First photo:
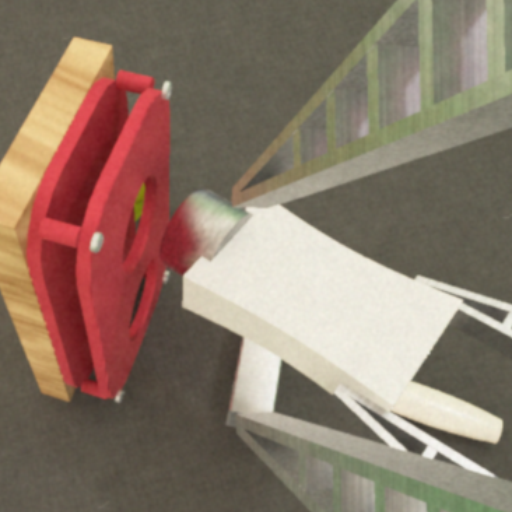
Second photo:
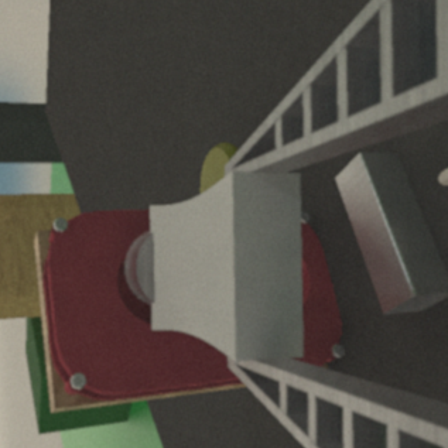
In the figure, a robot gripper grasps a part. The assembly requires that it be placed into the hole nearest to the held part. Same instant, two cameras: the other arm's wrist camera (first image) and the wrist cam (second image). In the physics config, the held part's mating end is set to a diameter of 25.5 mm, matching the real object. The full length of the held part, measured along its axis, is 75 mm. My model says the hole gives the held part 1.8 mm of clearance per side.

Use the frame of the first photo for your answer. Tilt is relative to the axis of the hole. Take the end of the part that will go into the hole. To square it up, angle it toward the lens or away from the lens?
Toward the lens
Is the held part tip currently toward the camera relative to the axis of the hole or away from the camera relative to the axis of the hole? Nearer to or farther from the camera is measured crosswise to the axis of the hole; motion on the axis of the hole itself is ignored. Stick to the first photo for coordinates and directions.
Toward
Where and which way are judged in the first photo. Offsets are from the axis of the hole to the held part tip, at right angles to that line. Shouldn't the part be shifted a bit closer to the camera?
No
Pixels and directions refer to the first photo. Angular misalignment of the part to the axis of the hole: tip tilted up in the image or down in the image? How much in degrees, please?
Up, 14°
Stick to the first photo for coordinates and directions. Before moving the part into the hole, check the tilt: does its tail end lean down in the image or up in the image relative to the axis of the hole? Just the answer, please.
Down
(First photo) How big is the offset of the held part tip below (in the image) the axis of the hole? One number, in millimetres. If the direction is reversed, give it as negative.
-2.9
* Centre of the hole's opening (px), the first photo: (140, 225)
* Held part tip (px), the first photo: (185, 227)
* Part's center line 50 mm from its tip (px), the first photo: (335, 314)
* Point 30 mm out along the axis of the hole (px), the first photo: (237, 251)
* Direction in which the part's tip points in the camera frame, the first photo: [-0.78, -0.51, 0.35]
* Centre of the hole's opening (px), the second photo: (161, 283)
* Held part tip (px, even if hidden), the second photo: (162, 267)
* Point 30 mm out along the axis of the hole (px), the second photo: (189, 251)
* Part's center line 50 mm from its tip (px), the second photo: (221, 266)
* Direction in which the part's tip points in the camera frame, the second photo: [-0.28, 0.00, 0.96]
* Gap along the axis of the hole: 13.5 mm
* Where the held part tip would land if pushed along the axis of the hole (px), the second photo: (150, 280)
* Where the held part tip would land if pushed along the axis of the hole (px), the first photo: (141, 215)
